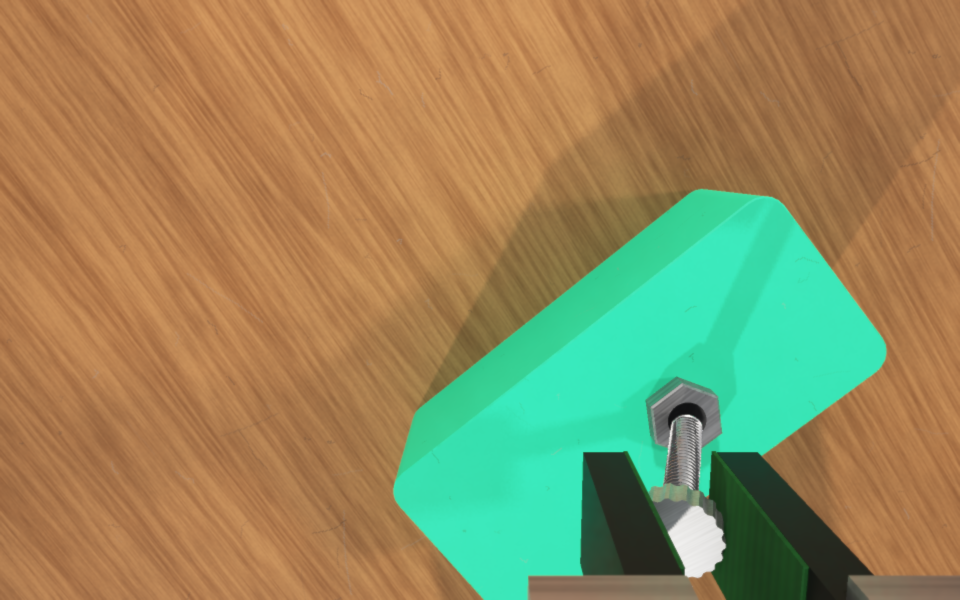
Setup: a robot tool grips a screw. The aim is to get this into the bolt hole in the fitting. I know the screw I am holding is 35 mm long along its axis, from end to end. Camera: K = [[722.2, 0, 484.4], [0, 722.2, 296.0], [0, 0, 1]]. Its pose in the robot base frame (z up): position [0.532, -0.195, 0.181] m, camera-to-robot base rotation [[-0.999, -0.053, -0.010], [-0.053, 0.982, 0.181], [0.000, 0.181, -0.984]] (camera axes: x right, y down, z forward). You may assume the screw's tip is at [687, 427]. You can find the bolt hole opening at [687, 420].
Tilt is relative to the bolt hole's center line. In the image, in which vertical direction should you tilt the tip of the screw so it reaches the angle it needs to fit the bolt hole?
Down

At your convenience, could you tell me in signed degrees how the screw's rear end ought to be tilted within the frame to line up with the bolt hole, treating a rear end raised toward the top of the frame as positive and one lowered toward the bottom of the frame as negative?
+9°

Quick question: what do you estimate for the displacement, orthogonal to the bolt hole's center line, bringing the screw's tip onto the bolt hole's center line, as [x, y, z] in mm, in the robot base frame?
[-0.5, -0.6, 0.0]

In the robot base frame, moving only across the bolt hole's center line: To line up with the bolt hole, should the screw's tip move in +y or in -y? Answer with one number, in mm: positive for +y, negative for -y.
-0.6

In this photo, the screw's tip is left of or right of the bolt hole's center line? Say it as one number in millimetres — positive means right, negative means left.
-0.5

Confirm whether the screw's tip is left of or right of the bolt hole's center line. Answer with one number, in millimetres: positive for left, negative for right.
0.5

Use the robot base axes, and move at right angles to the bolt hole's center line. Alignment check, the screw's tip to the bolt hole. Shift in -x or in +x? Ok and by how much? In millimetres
0.5 mm -x

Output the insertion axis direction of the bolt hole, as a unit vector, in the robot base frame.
[0.00, 0.00, -1.00]

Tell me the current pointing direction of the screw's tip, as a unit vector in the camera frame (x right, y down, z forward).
[0.30, -0.33, 0.90]

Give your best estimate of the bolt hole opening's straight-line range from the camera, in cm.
14.9 cm

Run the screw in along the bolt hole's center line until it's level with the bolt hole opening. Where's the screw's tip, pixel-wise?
[684, 423]

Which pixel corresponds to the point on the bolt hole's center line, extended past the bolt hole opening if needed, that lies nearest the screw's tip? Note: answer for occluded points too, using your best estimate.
[690, 424]
